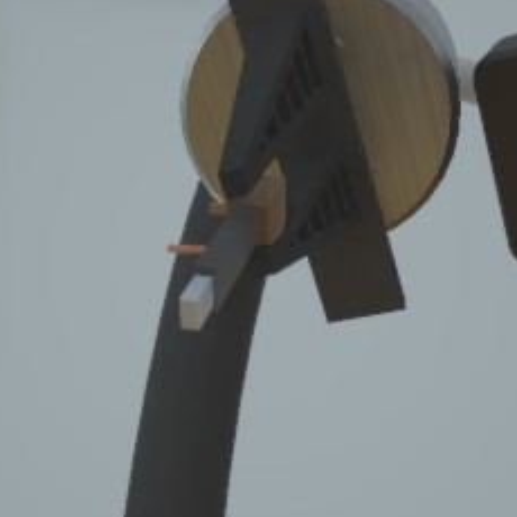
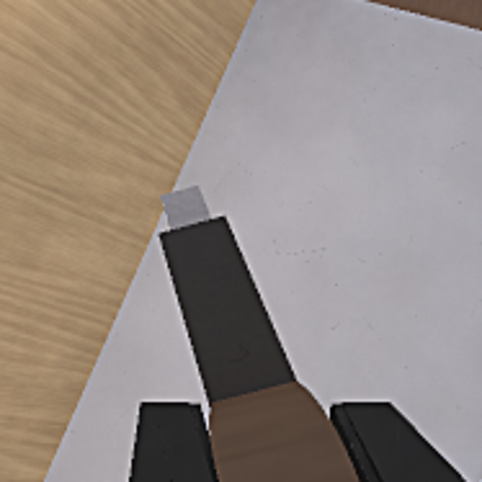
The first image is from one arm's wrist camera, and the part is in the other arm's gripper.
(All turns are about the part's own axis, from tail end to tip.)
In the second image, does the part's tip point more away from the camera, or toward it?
away
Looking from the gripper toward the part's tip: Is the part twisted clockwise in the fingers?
no
